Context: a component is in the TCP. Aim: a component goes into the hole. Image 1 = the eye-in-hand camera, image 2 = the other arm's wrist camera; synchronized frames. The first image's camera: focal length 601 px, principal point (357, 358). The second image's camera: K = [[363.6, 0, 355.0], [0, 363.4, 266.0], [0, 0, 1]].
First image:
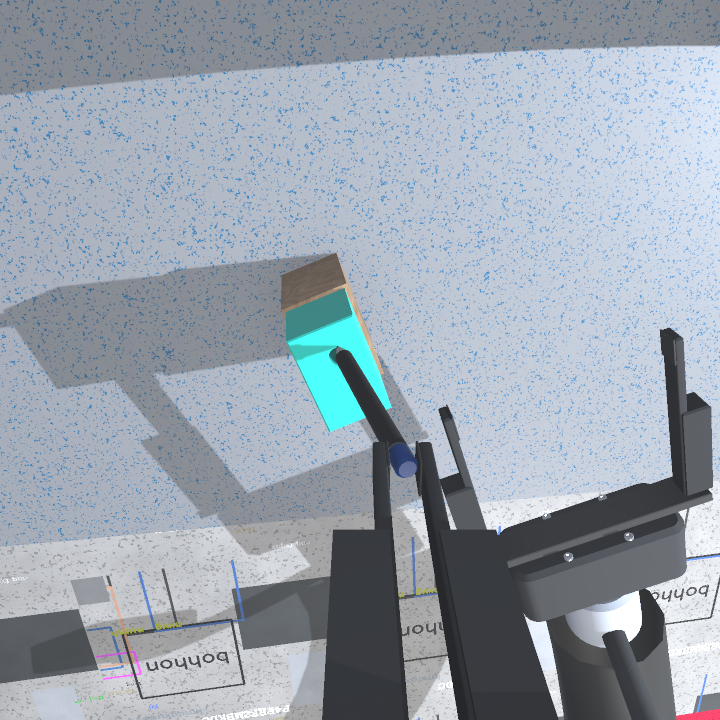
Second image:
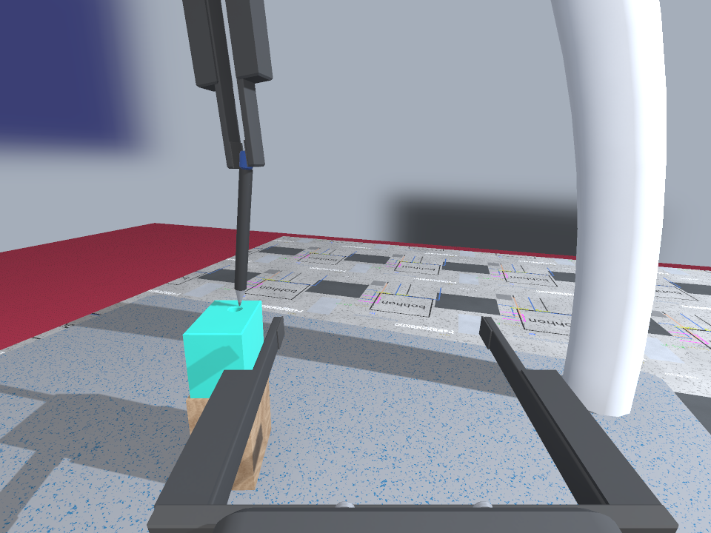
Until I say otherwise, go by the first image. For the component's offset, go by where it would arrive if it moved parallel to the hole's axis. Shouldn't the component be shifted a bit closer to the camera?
No
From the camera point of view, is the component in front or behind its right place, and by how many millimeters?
In front, 5.0 mm
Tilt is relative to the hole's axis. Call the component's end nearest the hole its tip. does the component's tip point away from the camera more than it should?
no
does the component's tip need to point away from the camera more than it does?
yes
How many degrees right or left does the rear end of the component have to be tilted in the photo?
7.8° left.
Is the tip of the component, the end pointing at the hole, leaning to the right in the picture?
No
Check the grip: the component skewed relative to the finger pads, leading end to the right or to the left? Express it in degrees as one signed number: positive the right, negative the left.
-14.4
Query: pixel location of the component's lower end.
(337, 346)
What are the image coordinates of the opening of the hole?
(337, 356)
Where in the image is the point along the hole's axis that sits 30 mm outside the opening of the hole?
(343, 384)
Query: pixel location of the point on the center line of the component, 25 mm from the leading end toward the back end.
(350, 369)
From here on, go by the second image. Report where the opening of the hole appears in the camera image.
(235, 308)
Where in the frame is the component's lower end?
(239, 305)
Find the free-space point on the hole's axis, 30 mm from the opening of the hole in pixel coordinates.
(231, 265)
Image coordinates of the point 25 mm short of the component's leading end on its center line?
(241, 271)
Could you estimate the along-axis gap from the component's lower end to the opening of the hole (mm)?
0.2 mm
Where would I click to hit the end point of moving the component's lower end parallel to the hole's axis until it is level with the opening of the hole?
(239, 306)
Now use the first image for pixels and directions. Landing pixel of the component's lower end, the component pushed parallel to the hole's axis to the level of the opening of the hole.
(337, 346)
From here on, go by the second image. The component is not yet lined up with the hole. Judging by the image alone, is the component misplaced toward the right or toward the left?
Toward the right
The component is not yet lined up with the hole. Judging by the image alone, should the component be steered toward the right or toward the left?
Toward the left
